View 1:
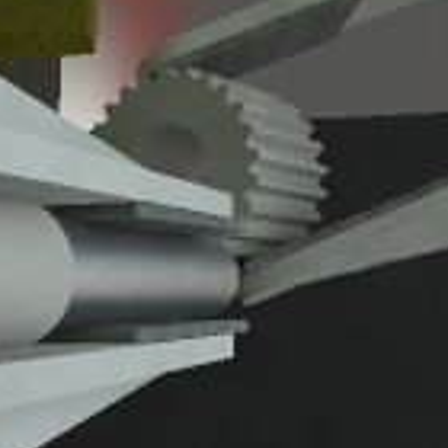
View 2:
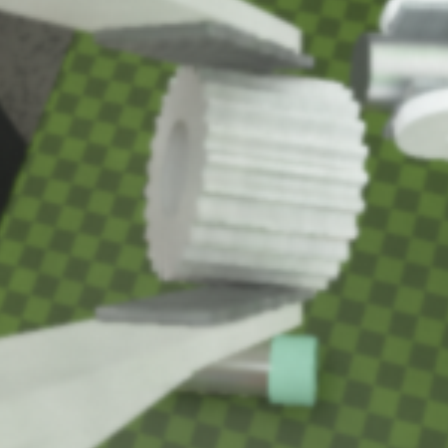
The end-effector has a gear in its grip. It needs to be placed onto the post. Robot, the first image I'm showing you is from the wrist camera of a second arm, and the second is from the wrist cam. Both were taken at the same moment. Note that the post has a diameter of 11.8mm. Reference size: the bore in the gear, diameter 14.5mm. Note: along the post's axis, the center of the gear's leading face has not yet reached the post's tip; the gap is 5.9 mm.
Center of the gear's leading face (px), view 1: (166, 171)
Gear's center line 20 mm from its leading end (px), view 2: (192, 171)
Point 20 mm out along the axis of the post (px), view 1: (244, 278)
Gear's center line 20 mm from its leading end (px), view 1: (232, 184)
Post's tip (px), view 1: (199, 277)

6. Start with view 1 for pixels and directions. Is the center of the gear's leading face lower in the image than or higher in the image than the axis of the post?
Higher

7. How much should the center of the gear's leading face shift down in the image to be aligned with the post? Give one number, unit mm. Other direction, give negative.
14.6
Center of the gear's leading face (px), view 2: (319, 188)
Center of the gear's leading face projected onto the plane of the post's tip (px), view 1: (150, 168)

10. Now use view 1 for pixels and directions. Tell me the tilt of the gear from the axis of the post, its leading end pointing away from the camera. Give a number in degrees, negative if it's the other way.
11

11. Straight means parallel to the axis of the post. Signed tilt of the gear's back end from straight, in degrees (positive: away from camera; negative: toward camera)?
-11°
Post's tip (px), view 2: (360, 72)

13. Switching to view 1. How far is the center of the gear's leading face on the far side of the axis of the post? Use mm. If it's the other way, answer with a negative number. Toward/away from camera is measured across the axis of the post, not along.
10.0

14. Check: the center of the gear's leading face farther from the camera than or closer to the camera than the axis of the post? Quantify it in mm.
Farther, 10.0 mm
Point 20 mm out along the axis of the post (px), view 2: (229, 66)
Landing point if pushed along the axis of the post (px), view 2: (357, 189)
